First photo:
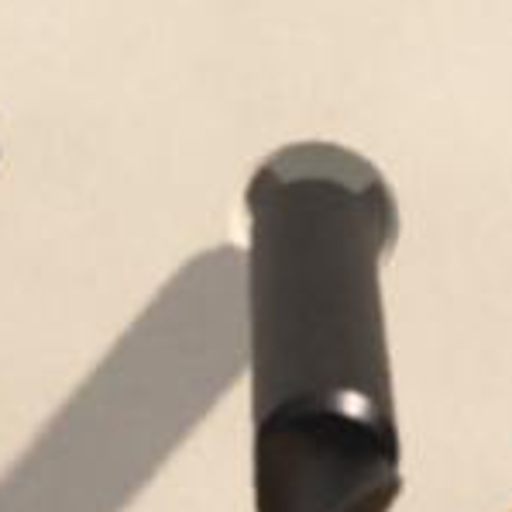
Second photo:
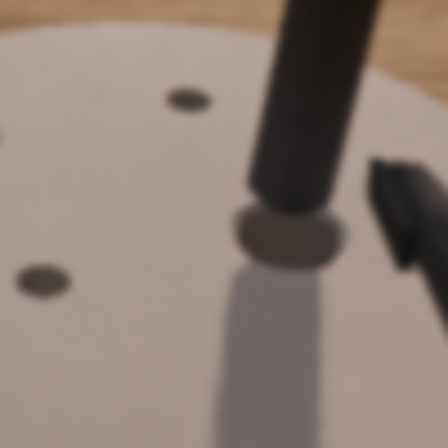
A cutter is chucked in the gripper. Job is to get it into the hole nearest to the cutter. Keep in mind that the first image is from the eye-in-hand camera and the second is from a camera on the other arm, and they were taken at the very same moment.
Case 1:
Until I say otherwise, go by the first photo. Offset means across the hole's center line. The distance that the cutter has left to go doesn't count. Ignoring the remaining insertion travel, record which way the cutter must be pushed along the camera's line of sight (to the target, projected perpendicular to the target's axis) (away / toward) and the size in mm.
Away, 1.4 mm
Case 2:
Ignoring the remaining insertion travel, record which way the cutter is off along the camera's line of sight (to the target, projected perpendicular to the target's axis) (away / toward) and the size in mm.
Toward, 1.4 mm
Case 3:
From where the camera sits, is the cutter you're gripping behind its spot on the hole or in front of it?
In front
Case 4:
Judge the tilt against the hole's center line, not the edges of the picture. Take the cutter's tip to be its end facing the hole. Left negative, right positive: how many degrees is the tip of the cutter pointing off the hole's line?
-5°
